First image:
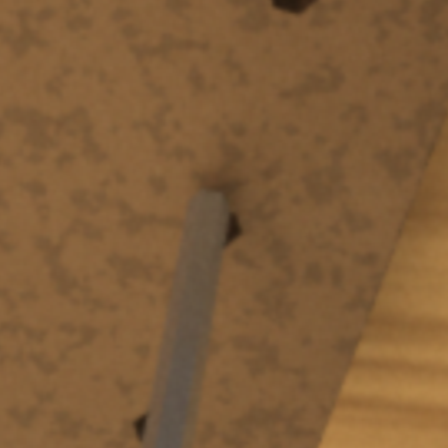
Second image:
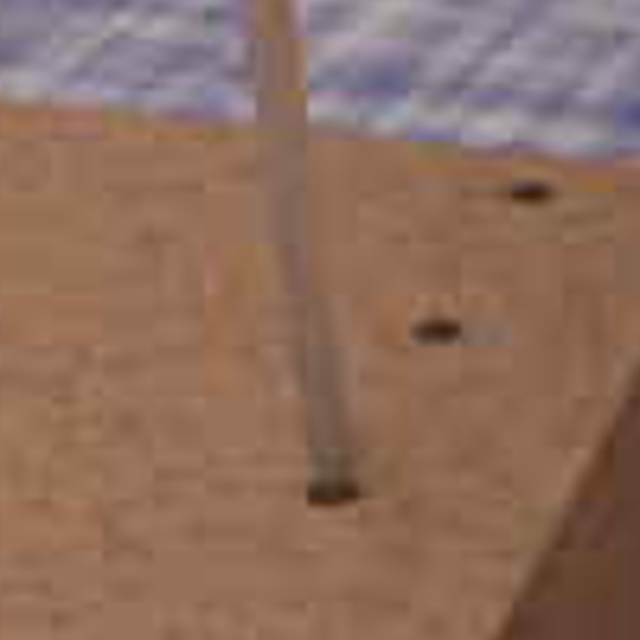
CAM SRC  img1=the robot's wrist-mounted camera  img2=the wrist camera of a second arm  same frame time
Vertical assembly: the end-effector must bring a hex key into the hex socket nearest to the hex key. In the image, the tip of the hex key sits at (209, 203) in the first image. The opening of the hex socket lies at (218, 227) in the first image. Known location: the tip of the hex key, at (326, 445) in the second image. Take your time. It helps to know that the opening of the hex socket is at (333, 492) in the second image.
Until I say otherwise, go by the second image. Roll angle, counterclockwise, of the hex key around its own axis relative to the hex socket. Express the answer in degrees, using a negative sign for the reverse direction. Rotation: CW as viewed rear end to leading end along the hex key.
+3

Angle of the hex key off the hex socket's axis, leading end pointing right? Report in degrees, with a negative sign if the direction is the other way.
+3

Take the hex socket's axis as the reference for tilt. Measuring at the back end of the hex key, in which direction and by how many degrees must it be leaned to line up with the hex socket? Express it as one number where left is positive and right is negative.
-3°

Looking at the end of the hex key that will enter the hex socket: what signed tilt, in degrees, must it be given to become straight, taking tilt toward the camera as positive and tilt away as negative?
9°

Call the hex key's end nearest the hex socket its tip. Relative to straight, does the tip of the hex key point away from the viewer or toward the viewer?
away

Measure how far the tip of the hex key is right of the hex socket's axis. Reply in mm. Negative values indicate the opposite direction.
-0.3

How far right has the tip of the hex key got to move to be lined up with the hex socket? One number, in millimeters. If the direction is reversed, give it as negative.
+0.3

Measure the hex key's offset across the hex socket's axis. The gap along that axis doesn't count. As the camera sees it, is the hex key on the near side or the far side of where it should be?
the far side

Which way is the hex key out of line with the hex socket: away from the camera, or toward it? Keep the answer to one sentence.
It is out of line away from the camera.
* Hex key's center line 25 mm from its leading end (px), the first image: (176, 392)
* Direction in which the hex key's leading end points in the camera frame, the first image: [0.07, -0.60, 0.80]
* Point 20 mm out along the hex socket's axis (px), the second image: (319, 262)
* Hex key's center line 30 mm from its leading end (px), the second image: (282, 127)
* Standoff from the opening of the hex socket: 1.8 mm
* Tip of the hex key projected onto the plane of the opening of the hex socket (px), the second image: (327, 466)
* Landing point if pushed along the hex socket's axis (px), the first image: (210, 193)

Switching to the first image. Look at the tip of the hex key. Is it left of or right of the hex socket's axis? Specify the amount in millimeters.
Left, 1.2 mm

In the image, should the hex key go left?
No
